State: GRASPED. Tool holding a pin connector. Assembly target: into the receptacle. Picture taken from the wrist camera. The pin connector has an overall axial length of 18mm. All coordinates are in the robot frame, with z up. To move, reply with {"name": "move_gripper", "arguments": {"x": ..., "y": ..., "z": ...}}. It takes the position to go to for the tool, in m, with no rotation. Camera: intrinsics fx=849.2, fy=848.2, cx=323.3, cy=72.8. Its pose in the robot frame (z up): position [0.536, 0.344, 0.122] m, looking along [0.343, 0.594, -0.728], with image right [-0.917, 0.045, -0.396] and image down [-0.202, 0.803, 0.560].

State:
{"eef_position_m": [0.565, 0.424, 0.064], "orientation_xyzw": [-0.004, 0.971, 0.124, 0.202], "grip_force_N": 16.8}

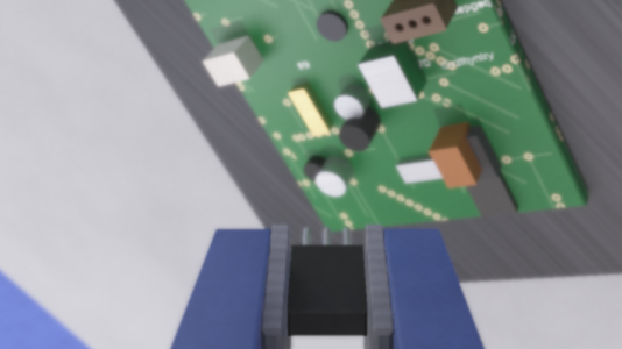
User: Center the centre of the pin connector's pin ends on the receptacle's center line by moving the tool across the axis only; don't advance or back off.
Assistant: {"name": "move_gripper", "arguments": {"x": 0.567, "y": 0.418, "z": 0.064}}
